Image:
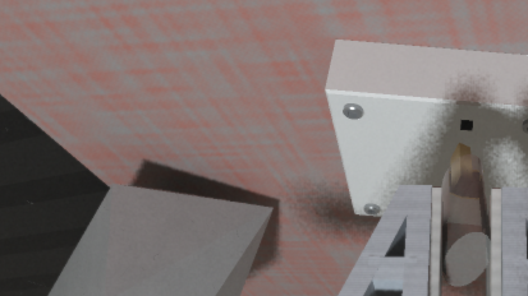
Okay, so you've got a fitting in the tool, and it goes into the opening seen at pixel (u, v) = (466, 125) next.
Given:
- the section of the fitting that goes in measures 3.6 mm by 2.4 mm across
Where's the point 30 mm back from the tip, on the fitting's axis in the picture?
(465, 233)
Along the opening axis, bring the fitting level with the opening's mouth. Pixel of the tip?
(468, 80)
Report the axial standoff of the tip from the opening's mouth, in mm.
17.1 mm
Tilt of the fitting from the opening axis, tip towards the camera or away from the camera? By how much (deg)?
Away, 32.8 deg
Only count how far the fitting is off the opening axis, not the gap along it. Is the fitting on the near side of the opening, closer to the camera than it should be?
Yes
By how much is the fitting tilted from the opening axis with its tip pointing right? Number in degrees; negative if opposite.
-4.1
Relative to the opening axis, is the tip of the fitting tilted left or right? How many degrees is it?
Left, 4.1 deg
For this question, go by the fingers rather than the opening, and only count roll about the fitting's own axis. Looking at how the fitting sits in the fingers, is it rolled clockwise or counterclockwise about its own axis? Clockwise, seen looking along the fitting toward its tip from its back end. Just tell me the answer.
Clockwise
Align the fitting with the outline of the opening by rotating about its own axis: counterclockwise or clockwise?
Counterclockwise
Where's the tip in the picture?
(460, 152)
